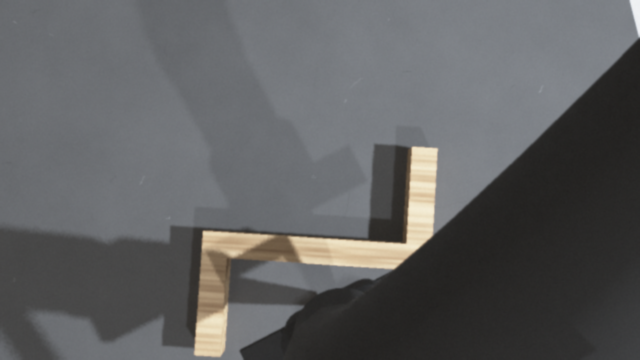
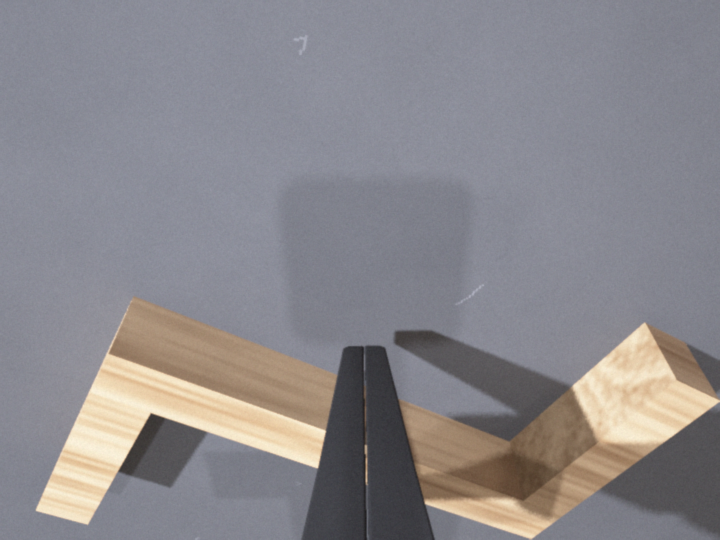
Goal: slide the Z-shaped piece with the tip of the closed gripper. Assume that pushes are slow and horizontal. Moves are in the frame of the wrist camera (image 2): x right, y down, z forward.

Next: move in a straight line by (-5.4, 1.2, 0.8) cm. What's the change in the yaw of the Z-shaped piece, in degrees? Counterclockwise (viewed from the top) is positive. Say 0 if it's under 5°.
9
